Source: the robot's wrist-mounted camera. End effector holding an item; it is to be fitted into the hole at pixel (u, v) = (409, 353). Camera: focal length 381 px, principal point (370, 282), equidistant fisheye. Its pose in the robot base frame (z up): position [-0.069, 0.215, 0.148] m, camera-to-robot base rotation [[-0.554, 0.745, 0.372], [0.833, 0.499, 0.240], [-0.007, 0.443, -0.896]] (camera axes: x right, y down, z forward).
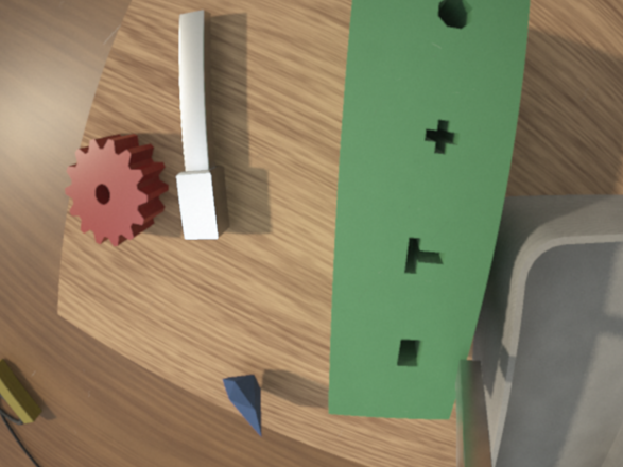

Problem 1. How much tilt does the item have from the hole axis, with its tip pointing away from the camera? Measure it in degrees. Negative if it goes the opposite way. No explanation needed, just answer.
3.1
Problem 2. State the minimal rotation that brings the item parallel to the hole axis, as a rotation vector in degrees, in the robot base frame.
[-8, -4, 0]
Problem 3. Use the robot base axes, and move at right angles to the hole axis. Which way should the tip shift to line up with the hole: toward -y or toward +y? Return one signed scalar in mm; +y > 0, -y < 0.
-19.5
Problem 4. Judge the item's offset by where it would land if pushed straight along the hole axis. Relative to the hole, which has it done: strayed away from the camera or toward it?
away
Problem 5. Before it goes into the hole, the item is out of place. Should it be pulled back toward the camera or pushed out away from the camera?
Pulled back
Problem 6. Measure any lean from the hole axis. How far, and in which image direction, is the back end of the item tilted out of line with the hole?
8.3° to the left
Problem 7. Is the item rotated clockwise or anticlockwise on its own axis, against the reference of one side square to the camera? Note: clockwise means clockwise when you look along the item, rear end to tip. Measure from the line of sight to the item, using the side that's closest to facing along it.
clockwise
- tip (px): (467, 372)
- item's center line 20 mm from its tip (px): (470, 415)
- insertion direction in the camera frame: [0.01, -0.44, 0.90]
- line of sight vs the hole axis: 37.3°
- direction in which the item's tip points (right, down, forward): [0.16, -0.43, 0.89]
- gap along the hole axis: 3.0 mm
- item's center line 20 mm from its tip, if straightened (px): (481, 416)
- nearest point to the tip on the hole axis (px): (410, 359)
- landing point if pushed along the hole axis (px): (466, 366)
